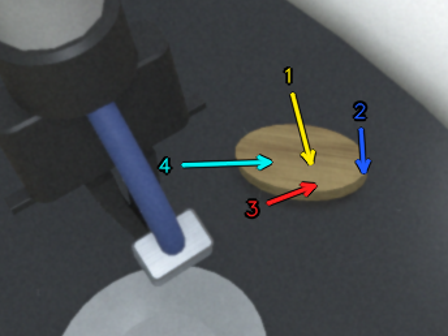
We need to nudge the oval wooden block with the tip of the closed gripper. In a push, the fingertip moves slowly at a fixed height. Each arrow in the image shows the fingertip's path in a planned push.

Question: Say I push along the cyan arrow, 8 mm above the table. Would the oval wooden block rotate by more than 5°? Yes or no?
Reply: No
